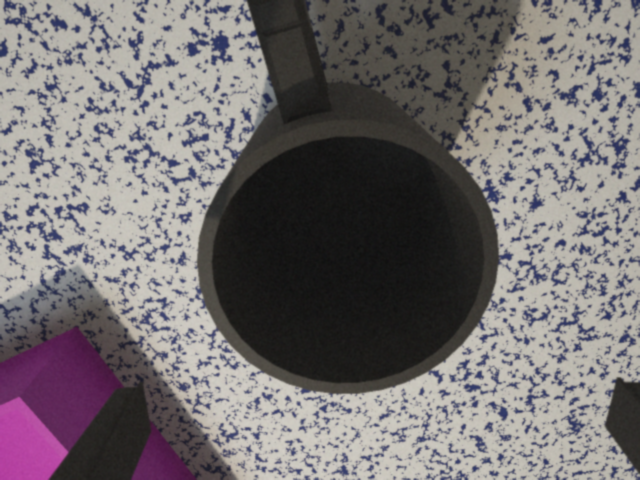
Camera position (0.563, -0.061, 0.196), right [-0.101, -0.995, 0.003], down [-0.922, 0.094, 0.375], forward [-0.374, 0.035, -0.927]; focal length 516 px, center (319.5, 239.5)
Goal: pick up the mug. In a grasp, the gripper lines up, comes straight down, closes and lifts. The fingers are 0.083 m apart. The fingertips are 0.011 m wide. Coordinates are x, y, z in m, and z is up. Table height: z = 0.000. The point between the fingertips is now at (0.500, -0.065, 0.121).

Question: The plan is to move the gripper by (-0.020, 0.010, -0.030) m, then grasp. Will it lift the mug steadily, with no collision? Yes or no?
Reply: No

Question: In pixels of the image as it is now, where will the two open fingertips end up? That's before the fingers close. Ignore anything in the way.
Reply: (163, 395) and (497, 392)

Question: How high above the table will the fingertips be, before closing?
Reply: 0.091 m
